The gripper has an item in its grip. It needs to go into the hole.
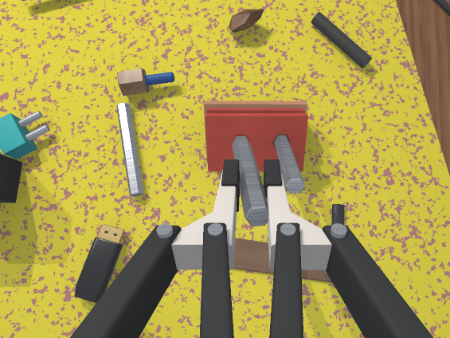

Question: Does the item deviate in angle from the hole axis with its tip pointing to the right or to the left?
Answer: Left
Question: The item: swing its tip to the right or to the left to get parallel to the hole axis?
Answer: Right
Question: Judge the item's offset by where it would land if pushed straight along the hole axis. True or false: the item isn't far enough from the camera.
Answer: True
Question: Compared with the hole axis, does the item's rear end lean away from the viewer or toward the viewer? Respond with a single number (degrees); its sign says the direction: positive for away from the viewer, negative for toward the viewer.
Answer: 0
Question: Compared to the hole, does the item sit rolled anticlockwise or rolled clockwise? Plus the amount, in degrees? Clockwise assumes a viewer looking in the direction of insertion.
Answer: 1° anticlockwise
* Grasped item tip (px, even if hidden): (241,143)
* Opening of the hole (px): (241,142)
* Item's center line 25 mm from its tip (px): (245,163)
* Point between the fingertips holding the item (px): (251,173)
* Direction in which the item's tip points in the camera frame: [-0.12, -0.46, 0.88]
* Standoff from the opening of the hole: 30.6 mm
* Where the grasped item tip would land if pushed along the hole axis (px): (240,124)
